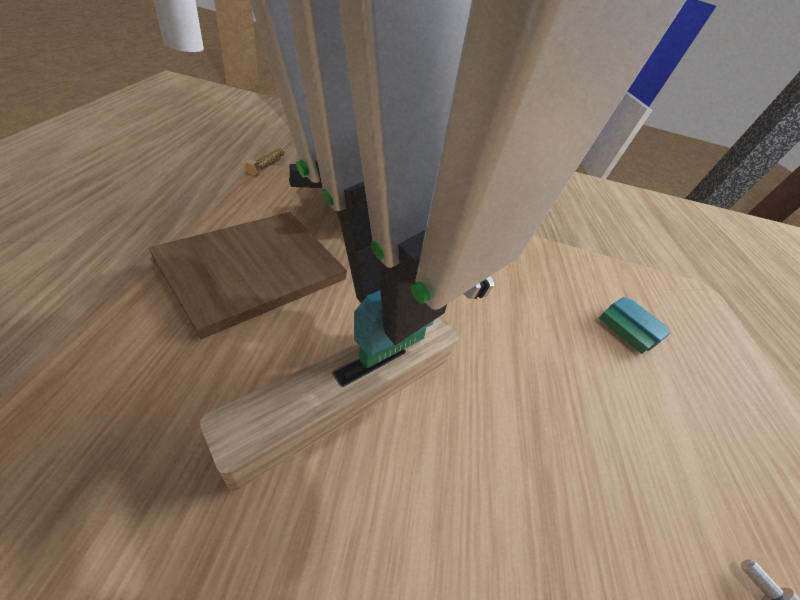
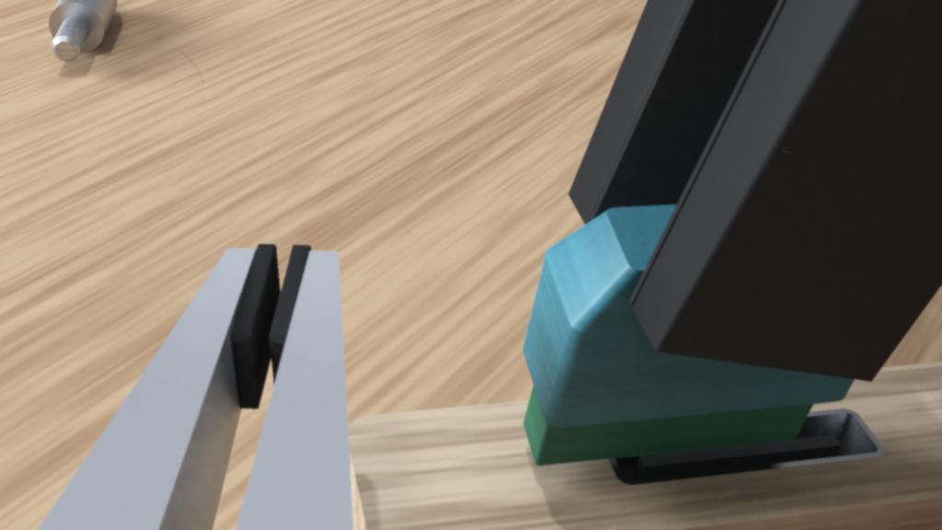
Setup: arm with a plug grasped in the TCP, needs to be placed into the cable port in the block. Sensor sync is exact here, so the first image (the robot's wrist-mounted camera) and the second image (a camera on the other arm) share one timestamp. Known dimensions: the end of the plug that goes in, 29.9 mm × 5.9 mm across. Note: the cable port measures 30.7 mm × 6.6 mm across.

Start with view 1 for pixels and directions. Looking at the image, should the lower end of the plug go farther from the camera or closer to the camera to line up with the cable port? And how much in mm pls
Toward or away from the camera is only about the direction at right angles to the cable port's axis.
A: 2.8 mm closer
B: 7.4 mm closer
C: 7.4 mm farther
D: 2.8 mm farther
B
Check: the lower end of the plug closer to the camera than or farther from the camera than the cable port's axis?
Farther
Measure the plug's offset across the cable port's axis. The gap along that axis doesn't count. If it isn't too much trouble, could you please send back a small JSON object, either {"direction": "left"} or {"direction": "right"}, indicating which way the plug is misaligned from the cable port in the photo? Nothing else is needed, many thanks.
{"direction": "right"}
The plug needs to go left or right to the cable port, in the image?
Left
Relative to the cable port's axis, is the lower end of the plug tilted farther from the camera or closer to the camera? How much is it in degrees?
7° closer
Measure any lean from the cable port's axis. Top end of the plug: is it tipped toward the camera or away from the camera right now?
away
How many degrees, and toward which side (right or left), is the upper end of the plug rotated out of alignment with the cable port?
7° to the left
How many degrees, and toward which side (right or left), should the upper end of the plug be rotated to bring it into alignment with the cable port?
7° to the right
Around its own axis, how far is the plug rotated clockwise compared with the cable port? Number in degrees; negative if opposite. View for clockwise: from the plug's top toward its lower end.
0
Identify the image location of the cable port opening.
[370, 361]
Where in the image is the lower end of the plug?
[393, 348]
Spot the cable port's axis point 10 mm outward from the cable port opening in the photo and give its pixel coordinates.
[374, 347]
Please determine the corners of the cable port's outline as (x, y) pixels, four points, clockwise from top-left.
[333, 372], [395, 340], [405, 351], [342, 385]
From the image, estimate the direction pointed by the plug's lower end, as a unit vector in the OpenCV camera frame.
[-0.10, 0.78, 0.62]
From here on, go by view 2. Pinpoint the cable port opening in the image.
[743, 445]
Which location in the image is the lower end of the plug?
[660, 431]
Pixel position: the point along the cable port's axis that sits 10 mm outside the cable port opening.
[764, 376]
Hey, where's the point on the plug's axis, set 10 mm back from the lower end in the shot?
[684, 372]
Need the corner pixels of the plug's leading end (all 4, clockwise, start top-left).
[521, 422], [775, 399], [796, 441], [535, 467]
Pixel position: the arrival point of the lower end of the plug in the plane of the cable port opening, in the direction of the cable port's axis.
[655, 450]
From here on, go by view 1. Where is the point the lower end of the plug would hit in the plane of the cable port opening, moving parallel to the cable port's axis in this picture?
[391, 352]
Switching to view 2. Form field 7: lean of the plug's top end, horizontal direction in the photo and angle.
Right, 5°
